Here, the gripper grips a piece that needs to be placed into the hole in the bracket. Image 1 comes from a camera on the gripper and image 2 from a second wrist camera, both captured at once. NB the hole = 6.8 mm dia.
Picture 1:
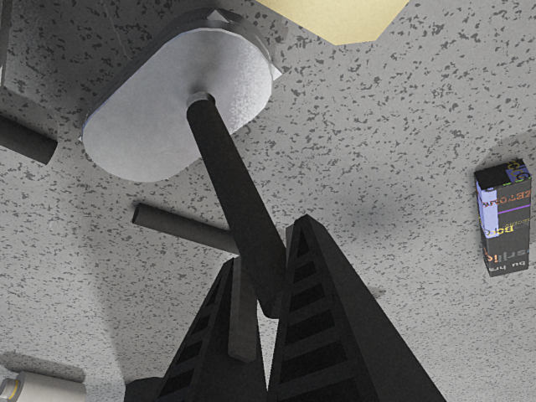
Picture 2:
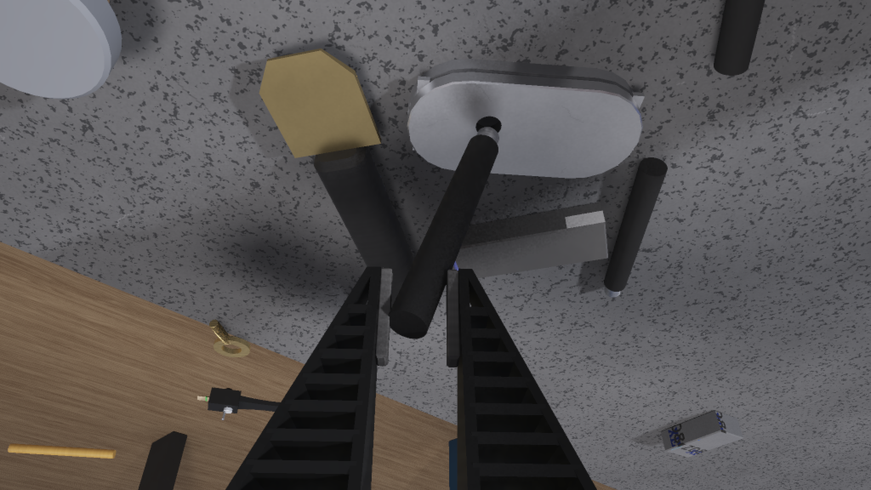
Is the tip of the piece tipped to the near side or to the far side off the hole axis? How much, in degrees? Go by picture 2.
10° to the far side

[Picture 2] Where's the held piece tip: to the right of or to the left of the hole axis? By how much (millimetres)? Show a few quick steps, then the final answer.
Tip at [488, 136], hole at [488, 126]
Gap along the axis ≈ 1.9 mm
Pushed straight in, it lands at [487, 131]
Its miss has a component of 1.1 px left
Scale that way ≈ 3.82 px/mm
Offset = 1.1 / 3.82 = 0.3 mm
Answer: 0.3 mm left

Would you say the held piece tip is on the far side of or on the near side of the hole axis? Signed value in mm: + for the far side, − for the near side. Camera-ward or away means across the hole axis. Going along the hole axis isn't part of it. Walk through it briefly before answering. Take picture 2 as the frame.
Picture 2: tip at [488, 136], hole at [488, 126]
Picture 1: tip at [197, 102], hole at [202, 102]
Let g be the gap along the axis, d the offset away from picture 2's camera, and s the offset to the right in picture 2
s ≈ -0.3 mm
In picture 2 it looks 2.5 mm out along the axis: 0.65 g + 0.76 d = 2.5
In picture 1 it looks 0.4 mm out along the axis: 0.62 g - 0.34 d + 0.7 s = 0.4
Solving: g = 1.9 mm, d = 1.7 mm
Answer: 1.7

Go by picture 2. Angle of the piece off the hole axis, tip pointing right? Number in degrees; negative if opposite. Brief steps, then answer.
Tip at [488, 136]
50 mm back along its center line: [431, 268]
If it were straight, that would be at [500, 295]
The difference has a component of 65.5 px left
At about 4.82 px/mm, that's 65.5 / 4.82 = 13.6 mm
Its tail end leans asin(13.6 / 50) = 16° that way, so its tip points right
Answer: 16
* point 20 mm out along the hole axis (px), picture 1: [198, 155]
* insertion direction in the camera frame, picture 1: [-0.04, -0.78, 0.62]
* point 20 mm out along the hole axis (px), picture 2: [492, 181]
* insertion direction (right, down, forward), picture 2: [0.00, -0.78, 0.62]
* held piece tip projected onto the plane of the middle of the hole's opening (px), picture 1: [197, 98]
